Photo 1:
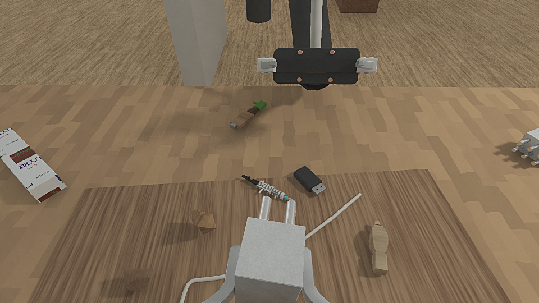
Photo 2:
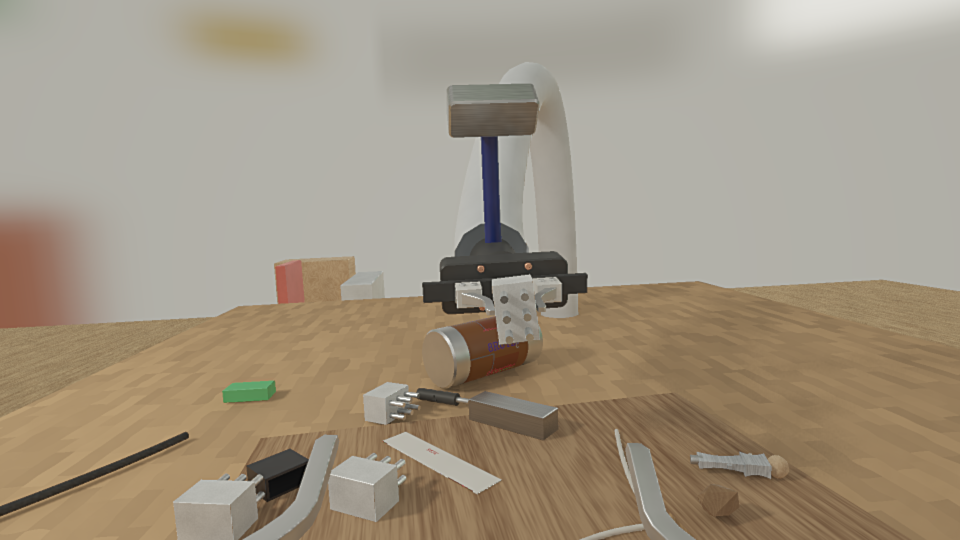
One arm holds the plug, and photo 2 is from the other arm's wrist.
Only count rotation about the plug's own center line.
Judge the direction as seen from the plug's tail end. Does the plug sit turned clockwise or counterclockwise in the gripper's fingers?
Clockwise

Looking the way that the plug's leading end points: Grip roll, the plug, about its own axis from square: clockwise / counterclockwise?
Clockwise

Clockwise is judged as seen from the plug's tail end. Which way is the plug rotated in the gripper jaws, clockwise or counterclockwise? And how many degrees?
Clockwise, 4.8°

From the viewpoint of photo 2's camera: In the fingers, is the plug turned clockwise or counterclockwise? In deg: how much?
Counterclockwise, 4.8°
